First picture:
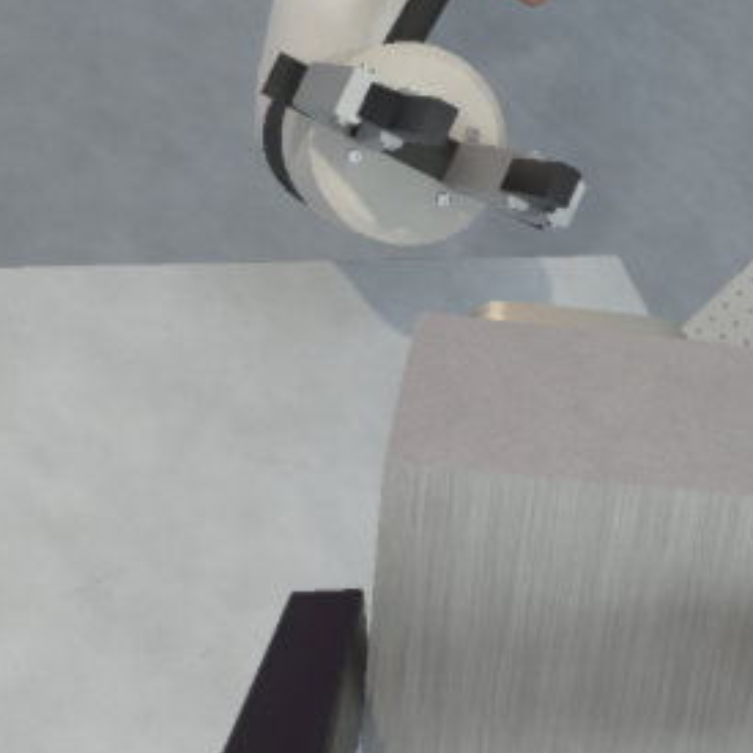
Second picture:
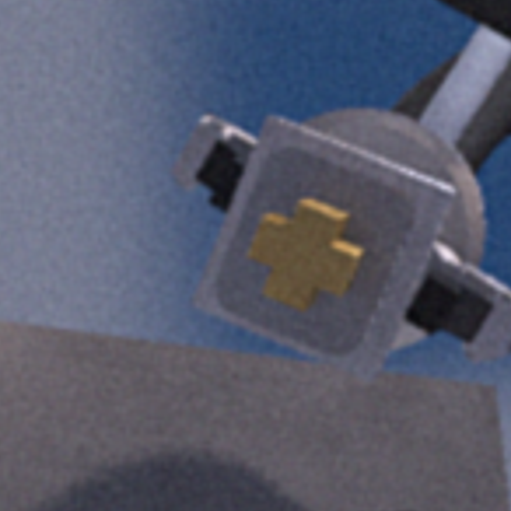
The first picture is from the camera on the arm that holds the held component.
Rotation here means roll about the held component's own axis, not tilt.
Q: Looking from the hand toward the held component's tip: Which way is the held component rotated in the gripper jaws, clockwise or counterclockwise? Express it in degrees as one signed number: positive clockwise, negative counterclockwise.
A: 8
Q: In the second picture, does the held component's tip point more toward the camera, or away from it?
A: Toward
